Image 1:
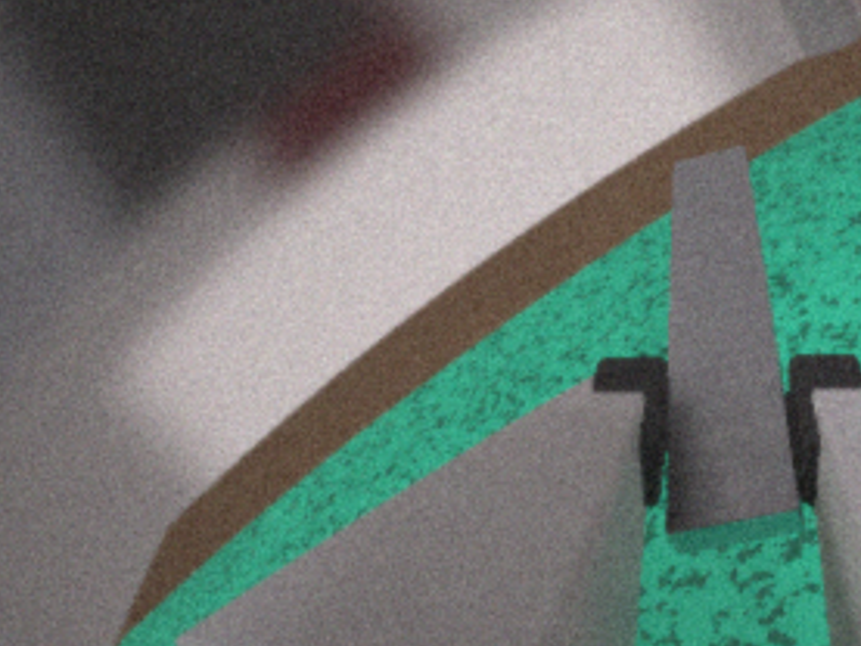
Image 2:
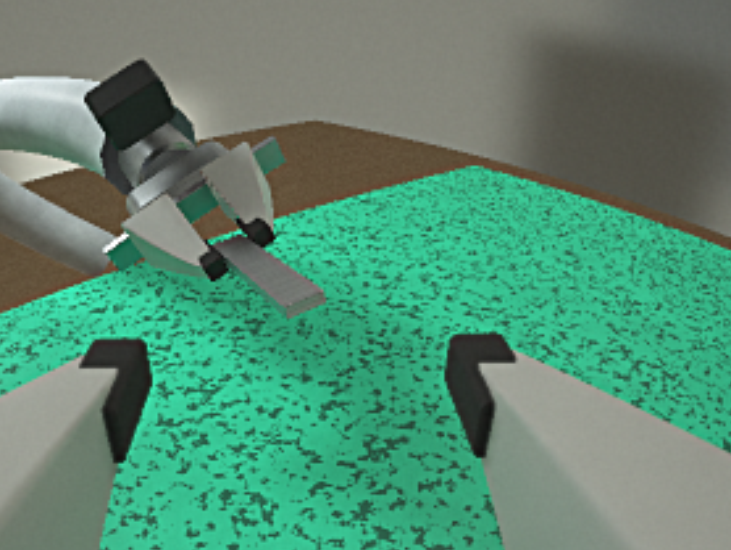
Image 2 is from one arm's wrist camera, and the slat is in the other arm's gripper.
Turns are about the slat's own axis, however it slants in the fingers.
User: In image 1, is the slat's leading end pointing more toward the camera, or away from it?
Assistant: Away
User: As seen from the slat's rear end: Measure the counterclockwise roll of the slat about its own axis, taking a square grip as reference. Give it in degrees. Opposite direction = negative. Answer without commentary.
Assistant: 14.3
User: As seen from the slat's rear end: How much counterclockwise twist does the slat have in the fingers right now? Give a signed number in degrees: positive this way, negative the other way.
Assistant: 14.3
